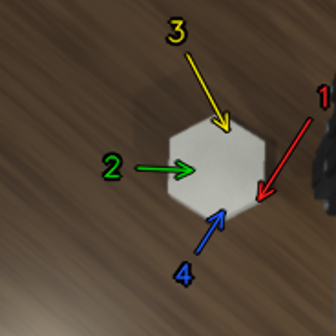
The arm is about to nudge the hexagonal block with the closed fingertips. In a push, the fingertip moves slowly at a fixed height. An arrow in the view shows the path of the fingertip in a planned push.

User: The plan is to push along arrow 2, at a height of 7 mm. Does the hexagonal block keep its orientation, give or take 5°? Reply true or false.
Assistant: true
